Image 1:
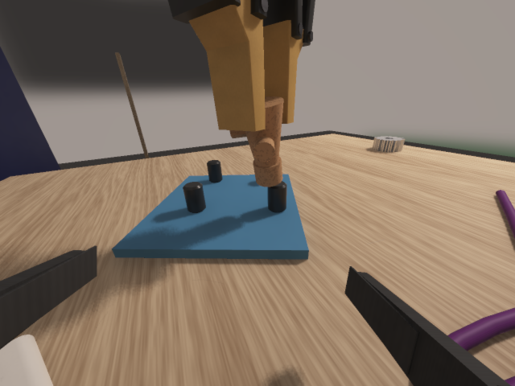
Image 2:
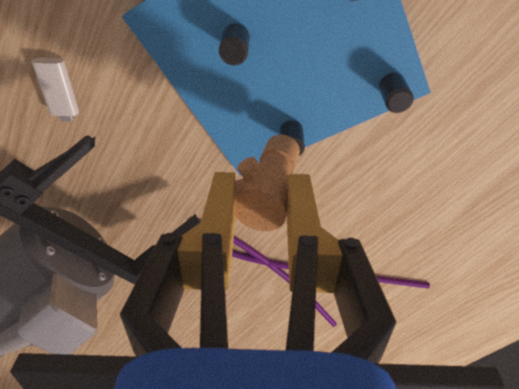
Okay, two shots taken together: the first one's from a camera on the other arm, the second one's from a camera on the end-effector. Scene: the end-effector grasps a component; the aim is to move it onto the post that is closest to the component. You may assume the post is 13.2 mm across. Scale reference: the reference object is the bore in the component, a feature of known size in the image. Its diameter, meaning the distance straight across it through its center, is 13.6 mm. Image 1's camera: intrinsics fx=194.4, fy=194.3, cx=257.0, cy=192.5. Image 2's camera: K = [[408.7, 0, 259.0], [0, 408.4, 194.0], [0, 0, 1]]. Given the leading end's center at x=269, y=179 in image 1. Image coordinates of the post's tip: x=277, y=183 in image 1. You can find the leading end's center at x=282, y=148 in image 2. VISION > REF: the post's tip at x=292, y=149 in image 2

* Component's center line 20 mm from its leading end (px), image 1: x=265, y=151
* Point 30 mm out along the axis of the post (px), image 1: x=277, y=137
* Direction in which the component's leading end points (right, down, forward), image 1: [0.14, 0.79, 0.60]
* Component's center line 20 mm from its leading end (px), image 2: x=273, y=172
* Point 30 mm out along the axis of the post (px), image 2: x=294, y=186
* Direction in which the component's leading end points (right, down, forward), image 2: [0.26, -0.65, 0.72]
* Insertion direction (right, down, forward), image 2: [0.03, -0.65, 0.76]
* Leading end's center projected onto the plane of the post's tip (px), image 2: x=282, y=144
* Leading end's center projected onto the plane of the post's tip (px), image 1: x=269, y=185
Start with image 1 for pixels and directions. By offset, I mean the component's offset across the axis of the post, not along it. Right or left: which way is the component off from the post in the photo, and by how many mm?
Left, 5.2 mm
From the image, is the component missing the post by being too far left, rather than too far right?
Yes
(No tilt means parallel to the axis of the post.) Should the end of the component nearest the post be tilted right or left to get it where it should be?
left
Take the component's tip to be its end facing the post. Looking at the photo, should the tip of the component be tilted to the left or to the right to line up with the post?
To the left.
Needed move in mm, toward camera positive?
-3.1 mm
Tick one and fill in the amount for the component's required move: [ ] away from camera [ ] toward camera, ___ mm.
Away from camera, 3.1 mm
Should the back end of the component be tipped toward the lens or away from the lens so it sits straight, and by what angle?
Away from the lens, 12°
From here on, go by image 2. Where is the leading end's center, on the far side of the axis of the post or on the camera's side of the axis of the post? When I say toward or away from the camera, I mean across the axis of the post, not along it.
Camera's side
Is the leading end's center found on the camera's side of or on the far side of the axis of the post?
Camera's side
